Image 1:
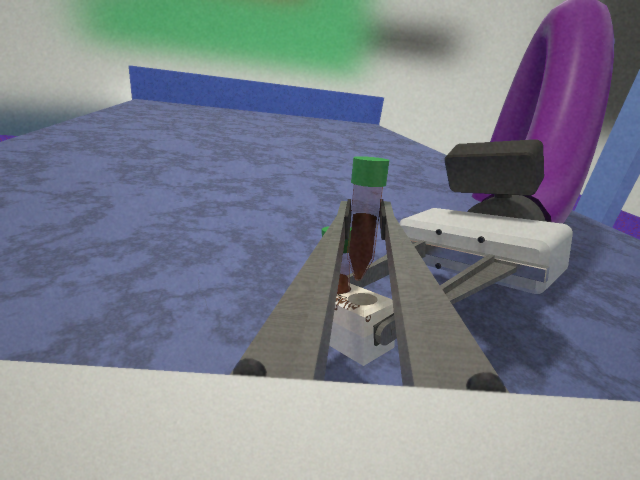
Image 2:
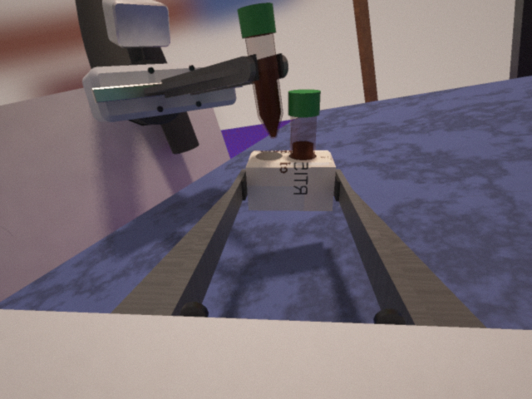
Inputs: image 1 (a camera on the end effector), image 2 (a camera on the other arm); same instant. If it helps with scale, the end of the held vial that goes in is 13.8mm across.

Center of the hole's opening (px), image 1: [362, 299]
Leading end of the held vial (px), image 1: [357, 279]
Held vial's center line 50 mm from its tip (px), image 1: [368, 183]
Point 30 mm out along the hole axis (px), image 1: [363, 243]
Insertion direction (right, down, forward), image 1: [0.02, 0.97, 0.24]
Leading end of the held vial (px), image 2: [273, 137]
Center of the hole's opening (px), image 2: [269, 155]
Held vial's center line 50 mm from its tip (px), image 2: [259, 35]
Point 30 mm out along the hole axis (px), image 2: [267, 100]
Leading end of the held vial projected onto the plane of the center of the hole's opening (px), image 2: [274, 155]
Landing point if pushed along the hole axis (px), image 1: [357, 297]
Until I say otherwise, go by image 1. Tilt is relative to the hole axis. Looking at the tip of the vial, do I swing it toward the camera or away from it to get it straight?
Toward
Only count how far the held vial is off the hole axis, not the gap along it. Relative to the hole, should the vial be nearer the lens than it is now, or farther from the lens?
Nearer
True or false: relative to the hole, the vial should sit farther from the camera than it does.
False
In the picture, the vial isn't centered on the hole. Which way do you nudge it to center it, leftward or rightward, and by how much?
Rightward, 3 mm
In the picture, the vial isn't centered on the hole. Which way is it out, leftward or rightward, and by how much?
Leftward, 3 mm
